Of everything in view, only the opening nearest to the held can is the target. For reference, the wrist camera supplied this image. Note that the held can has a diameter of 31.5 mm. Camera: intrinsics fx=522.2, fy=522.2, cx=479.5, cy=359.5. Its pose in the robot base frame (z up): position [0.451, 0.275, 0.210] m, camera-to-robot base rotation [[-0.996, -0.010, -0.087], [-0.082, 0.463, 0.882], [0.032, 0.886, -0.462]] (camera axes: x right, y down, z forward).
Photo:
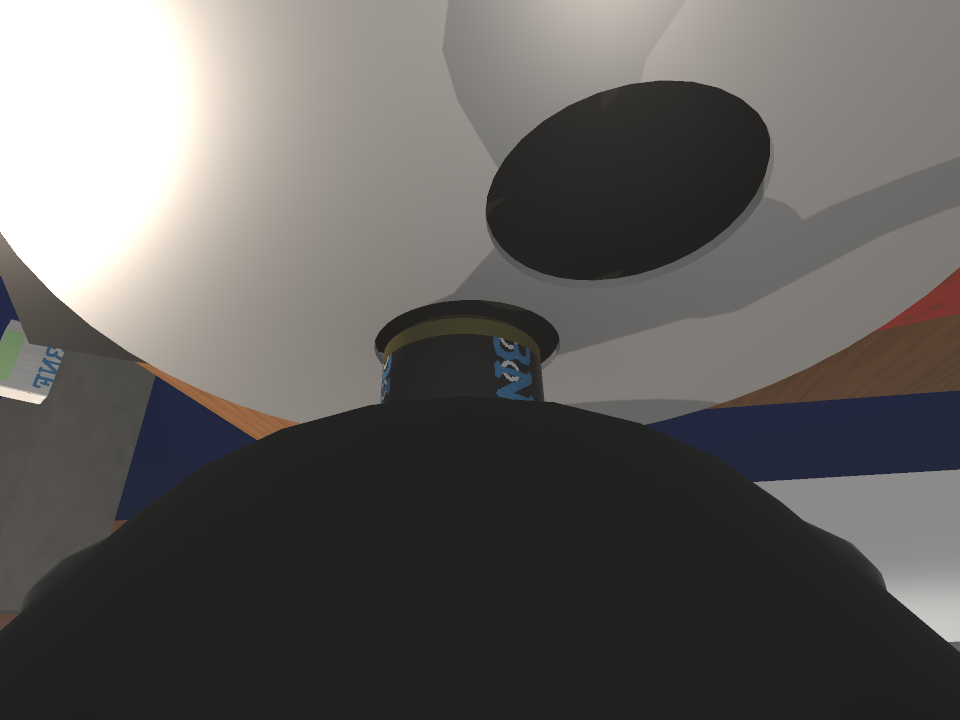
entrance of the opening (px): (467, 351)
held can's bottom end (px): (462, 350)
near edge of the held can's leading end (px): (461, 314)
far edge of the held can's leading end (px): (463, 379)
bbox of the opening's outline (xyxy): [374, 300, 560, 389]
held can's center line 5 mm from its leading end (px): (462, 372)
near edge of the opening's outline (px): (467, 300)
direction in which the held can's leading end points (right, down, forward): [-0.03, -0.89, 0.46]
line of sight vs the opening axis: 62°
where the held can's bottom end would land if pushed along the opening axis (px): (462, 344)
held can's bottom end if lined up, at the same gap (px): (468, 358)
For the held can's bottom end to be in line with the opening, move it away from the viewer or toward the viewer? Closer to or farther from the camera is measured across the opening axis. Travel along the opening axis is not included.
away
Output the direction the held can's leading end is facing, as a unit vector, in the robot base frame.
[-0.01, 0.00, -1.00]
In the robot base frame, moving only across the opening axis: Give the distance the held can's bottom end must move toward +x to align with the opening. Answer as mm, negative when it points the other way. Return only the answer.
-1.4
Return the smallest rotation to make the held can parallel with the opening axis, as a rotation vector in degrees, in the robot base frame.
[0, 0, 0]
